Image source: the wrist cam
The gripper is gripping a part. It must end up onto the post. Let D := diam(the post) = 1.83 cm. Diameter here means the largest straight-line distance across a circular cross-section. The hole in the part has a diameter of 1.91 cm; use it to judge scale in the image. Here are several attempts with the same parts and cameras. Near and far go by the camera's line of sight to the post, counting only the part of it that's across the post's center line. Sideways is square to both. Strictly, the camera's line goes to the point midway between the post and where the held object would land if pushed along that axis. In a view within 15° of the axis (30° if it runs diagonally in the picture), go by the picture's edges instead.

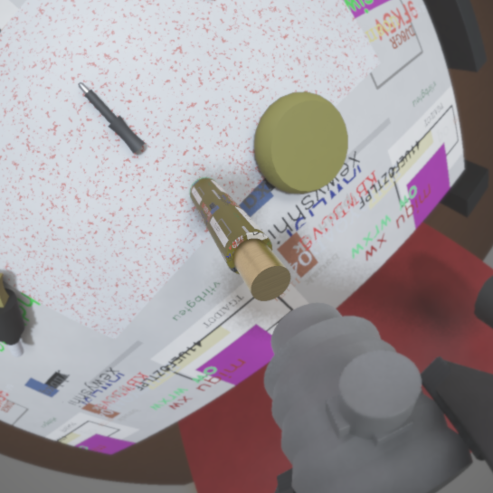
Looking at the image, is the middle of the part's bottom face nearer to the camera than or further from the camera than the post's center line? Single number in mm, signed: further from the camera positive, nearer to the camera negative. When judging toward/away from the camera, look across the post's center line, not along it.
3
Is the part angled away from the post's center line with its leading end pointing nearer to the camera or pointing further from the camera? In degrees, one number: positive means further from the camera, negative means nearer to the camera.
15
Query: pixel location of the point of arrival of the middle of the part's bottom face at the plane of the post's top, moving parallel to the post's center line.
(274, 288)
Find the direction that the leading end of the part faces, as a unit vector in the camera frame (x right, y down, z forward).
[-0.10, -0.34, 0.93]

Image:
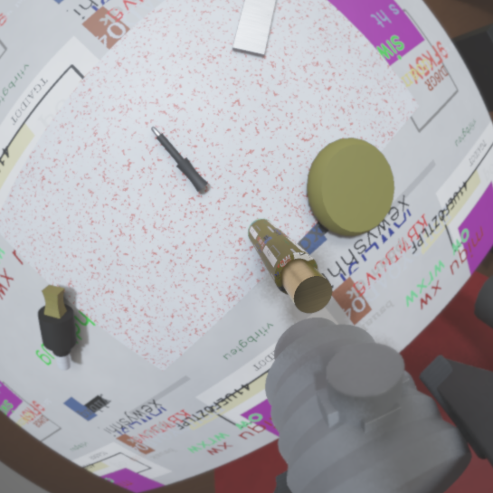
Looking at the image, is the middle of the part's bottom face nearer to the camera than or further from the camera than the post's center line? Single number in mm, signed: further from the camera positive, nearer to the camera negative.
3
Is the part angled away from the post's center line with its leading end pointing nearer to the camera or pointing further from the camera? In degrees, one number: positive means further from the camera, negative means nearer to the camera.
5
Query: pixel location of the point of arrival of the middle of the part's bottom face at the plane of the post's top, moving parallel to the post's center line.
(291, 316)
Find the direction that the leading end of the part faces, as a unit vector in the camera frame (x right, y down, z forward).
[-0.05, -0.20, 0.98]

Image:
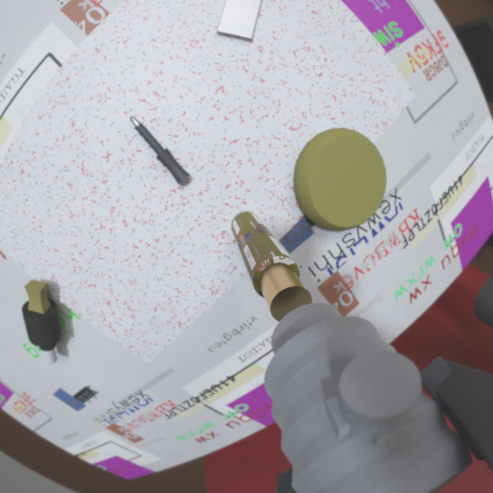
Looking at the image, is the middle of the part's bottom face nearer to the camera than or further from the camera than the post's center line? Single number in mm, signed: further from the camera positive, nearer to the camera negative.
0
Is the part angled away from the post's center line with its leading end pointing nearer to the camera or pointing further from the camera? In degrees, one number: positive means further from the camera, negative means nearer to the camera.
0
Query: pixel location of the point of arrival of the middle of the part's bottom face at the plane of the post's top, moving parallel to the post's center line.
(291, 305)
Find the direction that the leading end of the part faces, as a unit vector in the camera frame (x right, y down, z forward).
[-0.10, -0.34, 0.93]

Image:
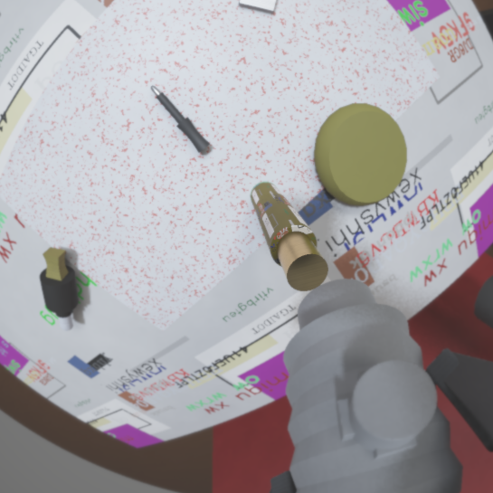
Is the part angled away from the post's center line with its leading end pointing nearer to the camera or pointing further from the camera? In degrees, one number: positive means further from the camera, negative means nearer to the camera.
-3
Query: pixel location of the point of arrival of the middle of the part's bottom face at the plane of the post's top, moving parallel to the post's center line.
(314, 270)
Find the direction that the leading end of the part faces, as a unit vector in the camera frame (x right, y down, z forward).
[0.06, -0.54, 0.84]

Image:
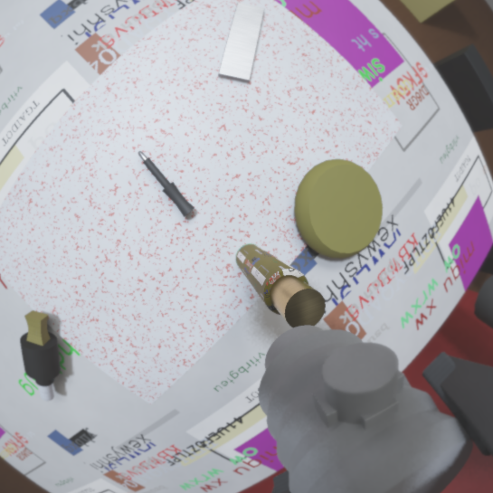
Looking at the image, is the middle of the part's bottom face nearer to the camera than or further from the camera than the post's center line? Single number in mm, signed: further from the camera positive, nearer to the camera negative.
6
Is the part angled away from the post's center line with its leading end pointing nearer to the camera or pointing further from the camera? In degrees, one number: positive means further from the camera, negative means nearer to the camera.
0
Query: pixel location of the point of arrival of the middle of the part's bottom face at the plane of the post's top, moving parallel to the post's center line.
(287, 340)
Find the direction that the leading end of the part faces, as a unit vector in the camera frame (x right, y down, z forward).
[-0.12, -0.13, 0.98]

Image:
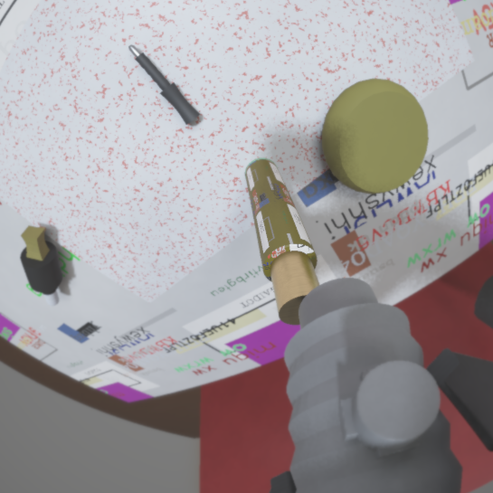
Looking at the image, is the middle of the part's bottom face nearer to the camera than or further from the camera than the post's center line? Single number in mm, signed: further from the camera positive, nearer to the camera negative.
-4
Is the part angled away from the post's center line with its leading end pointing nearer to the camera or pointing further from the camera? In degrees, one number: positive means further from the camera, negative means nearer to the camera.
7
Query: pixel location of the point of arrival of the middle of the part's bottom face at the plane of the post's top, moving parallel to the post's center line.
(332, 293)
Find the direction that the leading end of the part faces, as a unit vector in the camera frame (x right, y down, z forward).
[0.07, -0.55, 0.83]

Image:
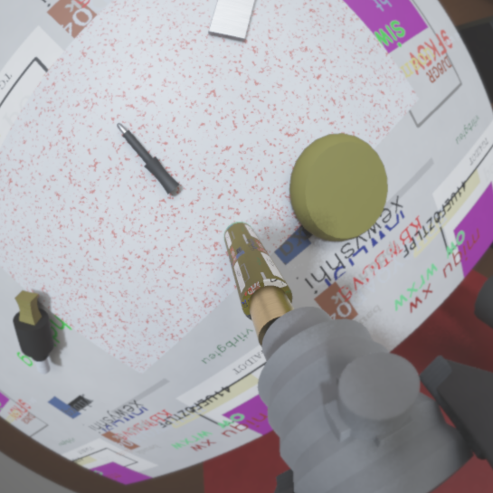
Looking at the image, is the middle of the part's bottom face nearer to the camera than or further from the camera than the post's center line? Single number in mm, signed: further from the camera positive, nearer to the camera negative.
-3
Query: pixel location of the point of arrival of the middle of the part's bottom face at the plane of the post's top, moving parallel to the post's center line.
(291, 324)
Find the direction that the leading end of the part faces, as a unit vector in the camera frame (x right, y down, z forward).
[-0.17, -0.32, 0.93]

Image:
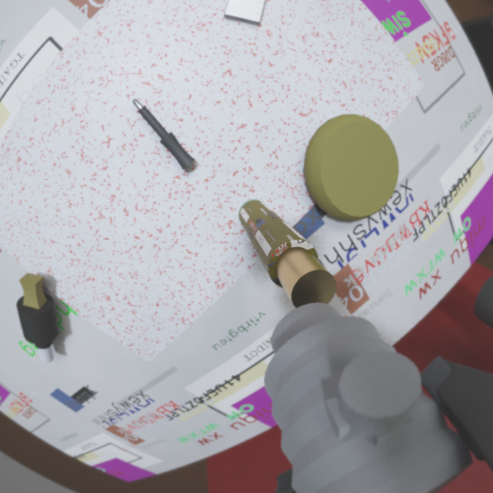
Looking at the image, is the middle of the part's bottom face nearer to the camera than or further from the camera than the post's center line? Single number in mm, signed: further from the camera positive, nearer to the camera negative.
7
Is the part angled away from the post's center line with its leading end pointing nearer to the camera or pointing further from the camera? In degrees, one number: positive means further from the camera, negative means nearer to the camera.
0
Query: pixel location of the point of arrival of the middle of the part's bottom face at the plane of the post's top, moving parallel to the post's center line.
(298, 318)
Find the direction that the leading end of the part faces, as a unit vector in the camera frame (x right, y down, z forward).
[-0.10, -0.34, 0.93]
